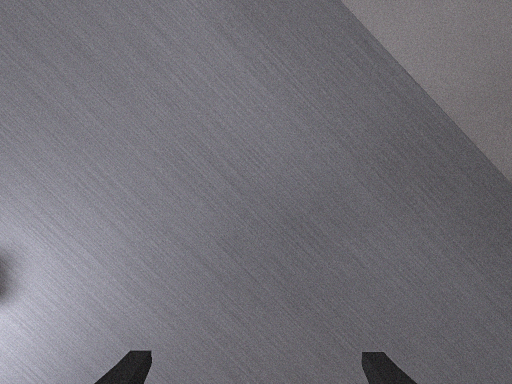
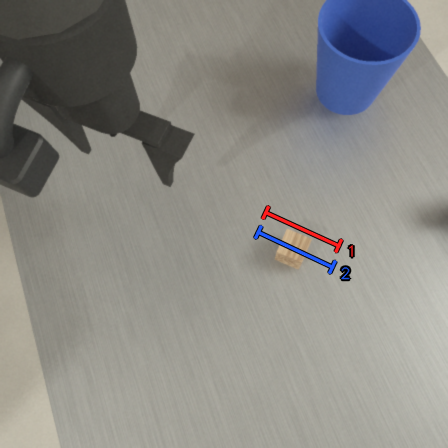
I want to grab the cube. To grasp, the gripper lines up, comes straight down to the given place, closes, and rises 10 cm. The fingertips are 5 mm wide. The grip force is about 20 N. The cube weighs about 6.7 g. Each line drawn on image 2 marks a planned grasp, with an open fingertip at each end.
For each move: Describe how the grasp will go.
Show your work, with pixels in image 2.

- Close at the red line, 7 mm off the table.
Open fingertips: [265, 212] and [338, 245]
Way in: clear.
Between the pads: nothing. They close 8 mm to the side of it.
Answer: The fingers miss it, and close on air.
